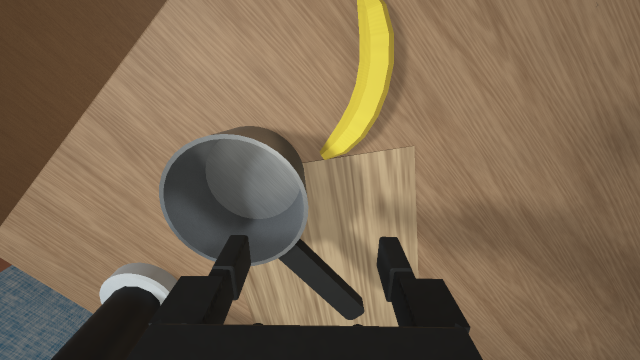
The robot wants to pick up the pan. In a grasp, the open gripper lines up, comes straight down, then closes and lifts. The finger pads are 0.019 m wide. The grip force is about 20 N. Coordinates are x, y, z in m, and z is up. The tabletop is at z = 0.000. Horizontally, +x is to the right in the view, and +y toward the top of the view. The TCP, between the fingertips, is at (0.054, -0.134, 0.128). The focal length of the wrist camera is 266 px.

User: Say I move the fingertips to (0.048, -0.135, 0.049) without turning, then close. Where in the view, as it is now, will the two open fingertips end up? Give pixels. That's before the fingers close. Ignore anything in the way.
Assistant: (265, 194) and (352, 195)

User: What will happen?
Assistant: It's held firmly, and lifts cleanly.

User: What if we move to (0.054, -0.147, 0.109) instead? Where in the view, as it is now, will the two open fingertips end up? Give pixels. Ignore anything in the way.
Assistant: (258, 248) and (370, 249)

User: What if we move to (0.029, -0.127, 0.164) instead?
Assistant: (172, 286) and (339, 288)
